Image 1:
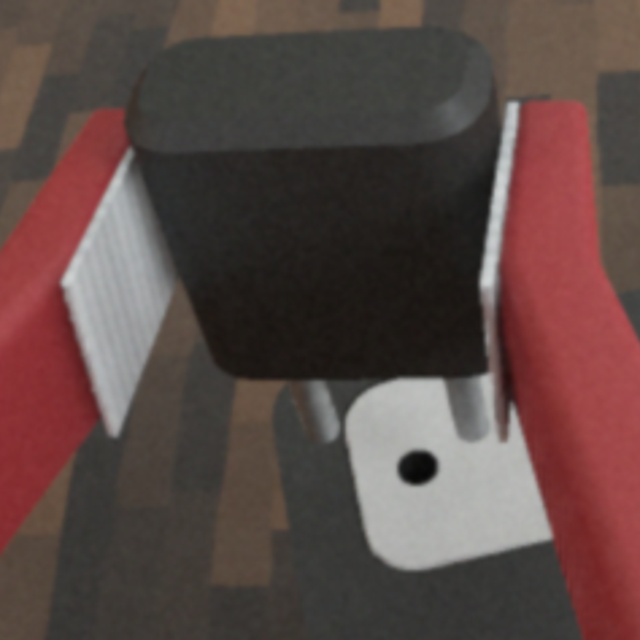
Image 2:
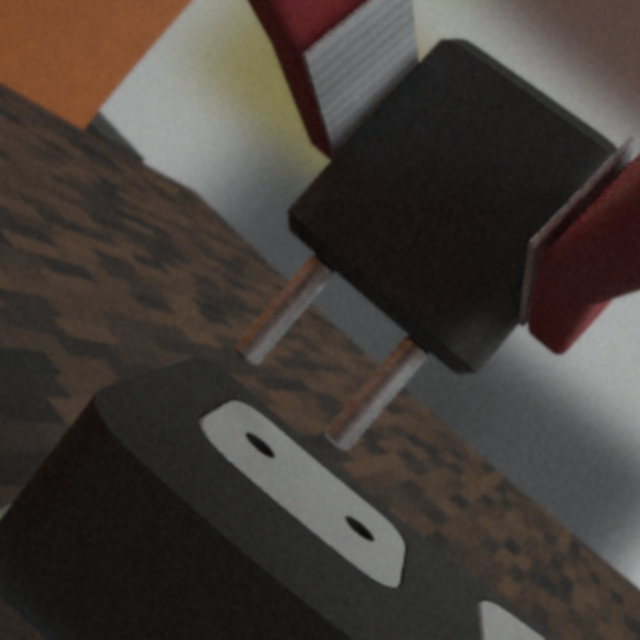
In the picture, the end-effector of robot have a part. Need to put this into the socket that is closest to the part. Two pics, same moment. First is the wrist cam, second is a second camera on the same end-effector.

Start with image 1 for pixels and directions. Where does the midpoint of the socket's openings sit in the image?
(490, 450)

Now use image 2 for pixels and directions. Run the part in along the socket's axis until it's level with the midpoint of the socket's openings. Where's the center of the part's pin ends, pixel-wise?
(254, 438)

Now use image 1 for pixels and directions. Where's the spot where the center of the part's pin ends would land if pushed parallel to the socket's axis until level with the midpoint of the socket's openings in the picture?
(407, 464)

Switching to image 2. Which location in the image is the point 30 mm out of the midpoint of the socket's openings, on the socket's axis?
(441, 335)

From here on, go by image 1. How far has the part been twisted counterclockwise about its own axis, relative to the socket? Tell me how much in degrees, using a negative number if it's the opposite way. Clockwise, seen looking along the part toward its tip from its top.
-16

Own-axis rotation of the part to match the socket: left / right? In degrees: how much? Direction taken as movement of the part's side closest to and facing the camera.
right, 16°

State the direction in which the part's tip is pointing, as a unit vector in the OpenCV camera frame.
[0.03, 0.72, 0.70]

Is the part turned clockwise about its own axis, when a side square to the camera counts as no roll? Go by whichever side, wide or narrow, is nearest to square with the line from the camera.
yes

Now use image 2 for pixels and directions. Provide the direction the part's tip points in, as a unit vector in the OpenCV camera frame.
[-0.64, 0.75, -0.17]

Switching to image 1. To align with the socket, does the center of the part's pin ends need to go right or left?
right

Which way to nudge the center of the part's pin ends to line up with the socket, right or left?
right

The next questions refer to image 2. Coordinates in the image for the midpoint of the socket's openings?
(309, 487)

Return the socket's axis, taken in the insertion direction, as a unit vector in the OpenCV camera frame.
[-0.65, 0.76, -0.10]

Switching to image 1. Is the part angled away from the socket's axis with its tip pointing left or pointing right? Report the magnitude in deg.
0°

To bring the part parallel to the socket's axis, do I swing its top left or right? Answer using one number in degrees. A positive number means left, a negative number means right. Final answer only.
0

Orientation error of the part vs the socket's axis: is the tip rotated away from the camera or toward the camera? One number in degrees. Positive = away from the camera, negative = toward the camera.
-4

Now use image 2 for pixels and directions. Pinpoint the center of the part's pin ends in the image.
(288, 399)

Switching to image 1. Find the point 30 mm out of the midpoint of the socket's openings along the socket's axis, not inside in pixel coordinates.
(462, 311)

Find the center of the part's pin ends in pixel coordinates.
(397, 431)

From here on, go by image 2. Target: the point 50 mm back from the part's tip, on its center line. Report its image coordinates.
(507, 143)
